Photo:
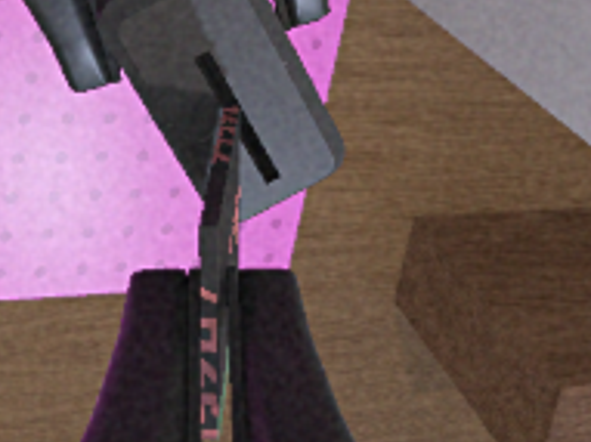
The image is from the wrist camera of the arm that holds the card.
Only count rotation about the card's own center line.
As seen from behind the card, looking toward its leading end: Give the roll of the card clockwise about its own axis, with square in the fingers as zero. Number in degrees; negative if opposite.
1
